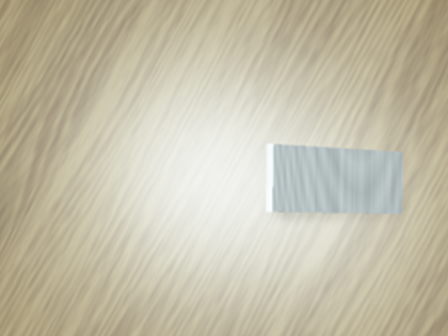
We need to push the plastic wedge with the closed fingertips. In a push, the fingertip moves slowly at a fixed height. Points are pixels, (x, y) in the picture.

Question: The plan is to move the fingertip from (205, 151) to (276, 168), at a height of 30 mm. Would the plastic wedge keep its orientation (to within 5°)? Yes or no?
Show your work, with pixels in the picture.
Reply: In the picture, it goes mostly right.
The center of mass is at (317, 180).
The push's line passes through the center of mass.
Pushing right, through the center of mass, slides it with almost no turn.
Answer: Yes
